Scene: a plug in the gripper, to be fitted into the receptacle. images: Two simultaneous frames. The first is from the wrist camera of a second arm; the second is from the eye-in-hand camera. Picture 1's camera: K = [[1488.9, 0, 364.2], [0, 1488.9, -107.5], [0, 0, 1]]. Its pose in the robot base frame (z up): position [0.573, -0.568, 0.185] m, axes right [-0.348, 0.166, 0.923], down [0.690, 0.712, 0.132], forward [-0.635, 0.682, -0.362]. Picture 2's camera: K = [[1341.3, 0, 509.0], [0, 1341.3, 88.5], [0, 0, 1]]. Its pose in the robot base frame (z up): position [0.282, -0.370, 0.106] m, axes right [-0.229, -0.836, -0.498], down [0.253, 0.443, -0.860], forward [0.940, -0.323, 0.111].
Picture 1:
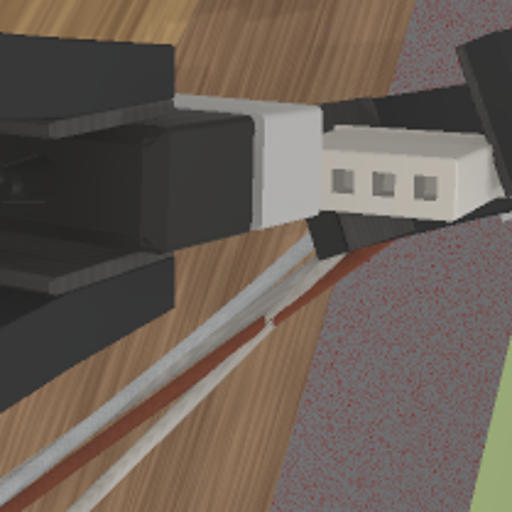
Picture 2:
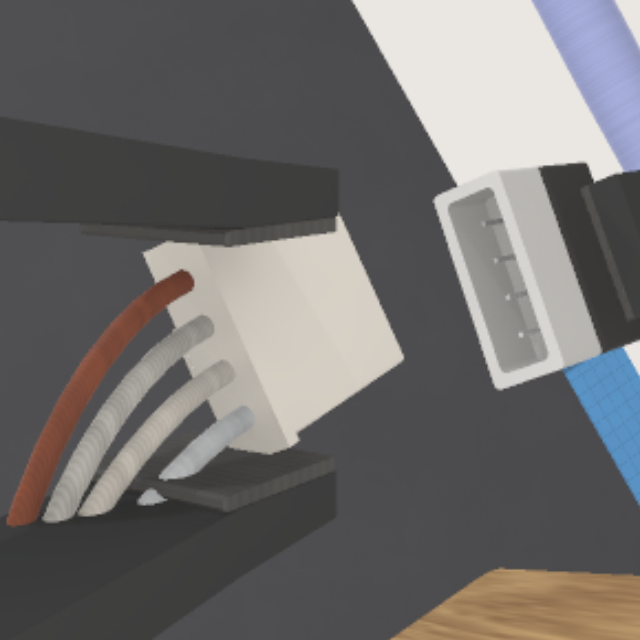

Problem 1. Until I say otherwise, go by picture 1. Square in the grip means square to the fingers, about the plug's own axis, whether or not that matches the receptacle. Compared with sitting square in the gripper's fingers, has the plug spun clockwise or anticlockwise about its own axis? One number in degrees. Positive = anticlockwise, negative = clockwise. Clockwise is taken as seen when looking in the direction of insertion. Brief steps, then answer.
Across its leading end, its midline runs from (362, 214) to (363, 152)
Square in the fingers, that would run from (373, 212) to (352, 153)
So it's rolled about 23° anticlockwise
Answer: 23
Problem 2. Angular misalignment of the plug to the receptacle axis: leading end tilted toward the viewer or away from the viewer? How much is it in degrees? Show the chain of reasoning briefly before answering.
Leading end at (363, 183)
20 mm back along its center line: (407, 165)
If it were straight, that would be at (431, 167)
The difference has a component of 21.5 px away from the viewer
At about 5.81 px/mm, that's 21.5 / 5.81 = 3.7 mm
Its tail end leans asin(3.7 / 20) = 11° that way, so its leading end points toward the viewer
Answer: toward, 11°
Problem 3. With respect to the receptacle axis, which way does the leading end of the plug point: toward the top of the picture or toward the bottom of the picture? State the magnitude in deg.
down, 3°
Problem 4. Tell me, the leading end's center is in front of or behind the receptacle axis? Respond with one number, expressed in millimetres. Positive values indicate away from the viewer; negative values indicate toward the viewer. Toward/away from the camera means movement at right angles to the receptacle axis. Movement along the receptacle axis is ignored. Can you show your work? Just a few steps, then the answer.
Picture 1: leading end at (363, 183), receptacle at (214, 149)
Picture 2: leading end at (343, 279), receptacle at (497, 280)
Let g be the gap along the axis, d the offset away from picture 1's camera, and s the offset downward in picture 1
s ≈ 7.9 mm
In picture 1 it looks 19.6 mm out along the axis: 0.6 g - 0.8 d + 0.03 s = 19.6
In picture 2 it looks -4.8 mm across the axis (down is positive): 0.99 d - 0.13 s = -4.8
Solving: g = 27.2 mm, d = -3.8 mm
Answer: -3.8
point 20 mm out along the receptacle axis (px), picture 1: (301, 135)
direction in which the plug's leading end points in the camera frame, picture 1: [-0.34, -0.05, -0.94]
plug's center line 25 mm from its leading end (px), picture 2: (230, 340)
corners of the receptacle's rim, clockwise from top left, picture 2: (446, 205), (491, 185), (550, 358), (502, 375)
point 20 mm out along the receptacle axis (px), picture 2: (422, 297)
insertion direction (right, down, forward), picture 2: [0.52, 0.00, 0.86]
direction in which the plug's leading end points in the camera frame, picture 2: [0.45, -0.17, 0.88]
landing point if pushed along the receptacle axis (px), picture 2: (451, 258)
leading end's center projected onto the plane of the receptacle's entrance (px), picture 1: (249, 209)
